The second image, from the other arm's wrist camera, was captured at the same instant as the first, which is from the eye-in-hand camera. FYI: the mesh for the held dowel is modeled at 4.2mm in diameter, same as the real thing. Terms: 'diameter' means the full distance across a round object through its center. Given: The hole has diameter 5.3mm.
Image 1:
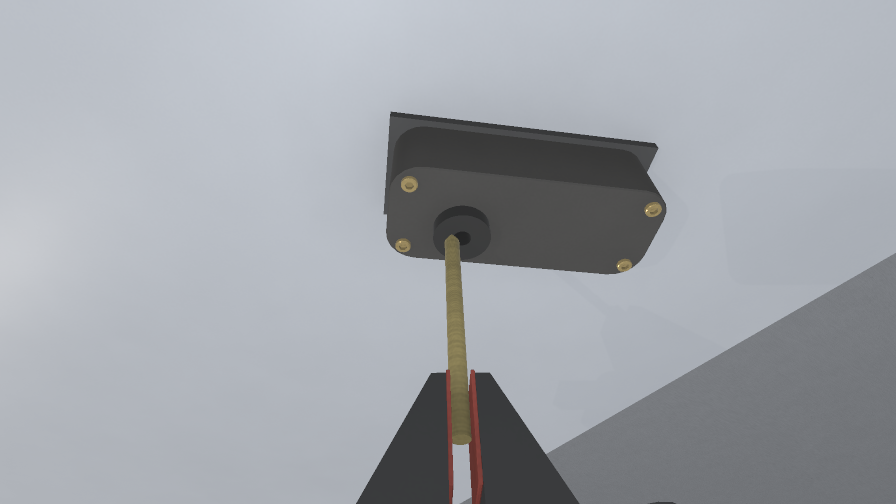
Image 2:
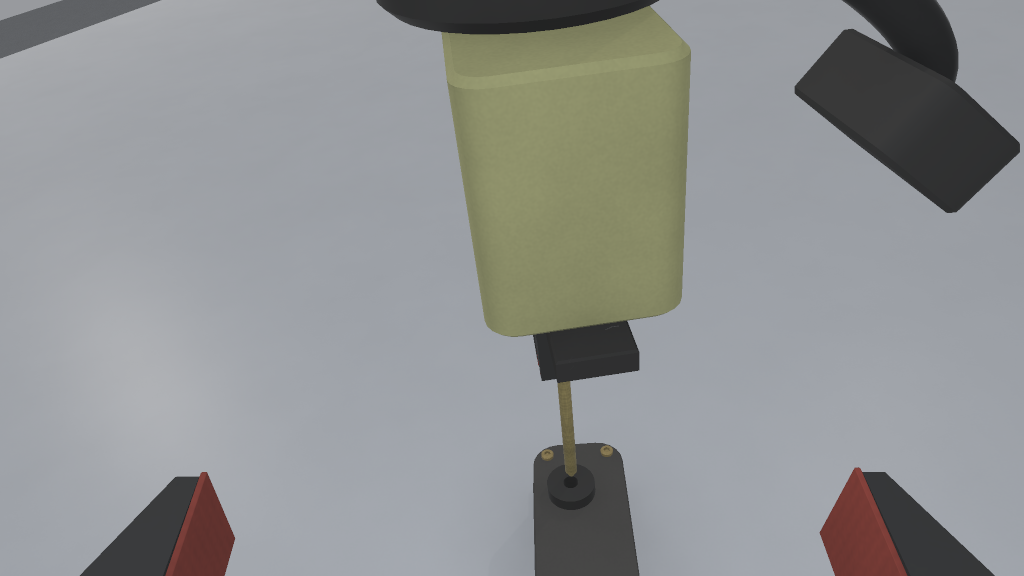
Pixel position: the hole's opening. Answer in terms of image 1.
(462, 238)
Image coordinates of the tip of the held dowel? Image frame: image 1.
(451, 236)
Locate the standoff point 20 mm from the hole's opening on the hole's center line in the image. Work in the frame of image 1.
(465, 287)
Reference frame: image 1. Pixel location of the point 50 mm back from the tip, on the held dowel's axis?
(458, 385)
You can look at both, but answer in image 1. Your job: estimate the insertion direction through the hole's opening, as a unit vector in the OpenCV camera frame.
[-0.02, -0.66, 0.75]
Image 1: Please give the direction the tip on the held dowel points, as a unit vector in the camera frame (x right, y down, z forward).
[-0.02, -0.66, 0.75]
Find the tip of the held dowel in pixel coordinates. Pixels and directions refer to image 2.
(571, 474)
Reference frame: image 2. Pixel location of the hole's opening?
(570, 482)
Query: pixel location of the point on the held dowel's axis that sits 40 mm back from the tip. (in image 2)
(564, 394)
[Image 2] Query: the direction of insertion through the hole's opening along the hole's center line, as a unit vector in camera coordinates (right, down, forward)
[0.10, 0.81, 0.58]
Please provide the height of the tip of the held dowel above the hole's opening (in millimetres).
0.2 mm
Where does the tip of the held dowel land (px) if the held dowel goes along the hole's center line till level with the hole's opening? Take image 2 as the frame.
(571, 475)
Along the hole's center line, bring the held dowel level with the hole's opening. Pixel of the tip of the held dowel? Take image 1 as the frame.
(451, 236)
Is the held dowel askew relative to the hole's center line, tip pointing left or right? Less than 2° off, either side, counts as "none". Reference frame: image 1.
none
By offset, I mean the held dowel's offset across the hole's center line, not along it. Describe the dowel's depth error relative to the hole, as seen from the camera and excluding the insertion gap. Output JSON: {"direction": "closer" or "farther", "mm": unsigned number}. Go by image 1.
{"direction": "closer", "mm": 1.1}
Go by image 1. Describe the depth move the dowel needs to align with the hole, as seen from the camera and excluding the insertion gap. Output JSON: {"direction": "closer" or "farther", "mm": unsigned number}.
{"direction": "farther", "mm": 1.1}
